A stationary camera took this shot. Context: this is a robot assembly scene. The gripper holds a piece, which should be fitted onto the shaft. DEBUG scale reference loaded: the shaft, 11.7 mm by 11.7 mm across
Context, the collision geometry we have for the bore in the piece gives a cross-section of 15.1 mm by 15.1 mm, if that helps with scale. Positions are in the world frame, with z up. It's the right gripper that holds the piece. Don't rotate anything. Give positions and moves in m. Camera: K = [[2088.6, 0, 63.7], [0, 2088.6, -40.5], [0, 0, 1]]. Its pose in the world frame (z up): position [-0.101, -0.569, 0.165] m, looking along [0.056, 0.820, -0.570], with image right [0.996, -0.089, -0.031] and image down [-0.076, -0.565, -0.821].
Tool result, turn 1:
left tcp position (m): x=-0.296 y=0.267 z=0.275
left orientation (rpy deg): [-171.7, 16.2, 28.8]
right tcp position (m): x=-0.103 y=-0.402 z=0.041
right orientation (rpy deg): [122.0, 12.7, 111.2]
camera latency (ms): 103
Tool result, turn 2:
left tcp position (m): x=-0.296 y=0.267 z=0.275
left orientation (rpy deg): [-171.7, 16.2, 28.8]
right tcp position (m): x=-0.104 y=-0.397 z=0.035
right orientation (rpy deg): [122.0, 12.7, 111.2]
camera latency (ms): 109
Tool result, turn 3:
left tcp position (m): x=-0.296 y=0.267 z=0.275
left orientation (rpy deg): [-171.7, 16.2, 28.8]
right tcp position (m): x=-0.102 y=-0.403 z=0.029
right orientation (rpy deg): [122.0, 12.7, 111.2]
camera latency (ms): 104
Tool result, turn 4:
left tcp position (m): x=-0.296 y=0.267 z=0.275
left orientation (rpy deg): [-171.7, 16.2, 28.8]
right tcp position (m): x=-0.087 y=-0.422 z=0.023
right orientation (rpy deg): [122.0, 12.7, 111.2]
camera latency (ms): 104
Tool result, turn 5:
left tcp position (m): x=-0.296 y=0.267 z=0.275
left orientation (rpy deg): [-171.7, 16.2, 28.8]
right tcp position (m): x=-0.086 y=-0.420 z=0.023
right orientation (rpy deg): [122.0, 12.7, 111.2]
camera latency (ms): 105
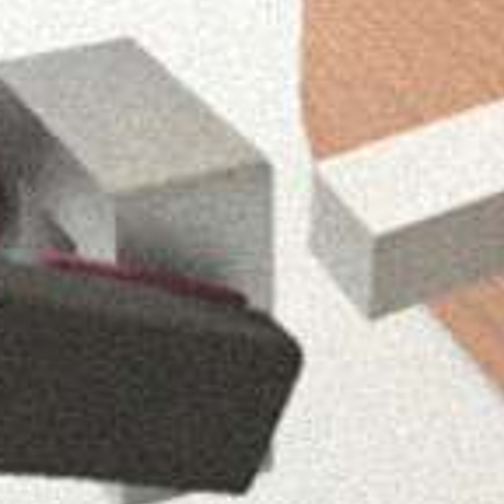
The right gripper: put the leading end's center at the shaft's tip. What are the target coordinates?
x=-0.072 y=-0.420 z=0.021
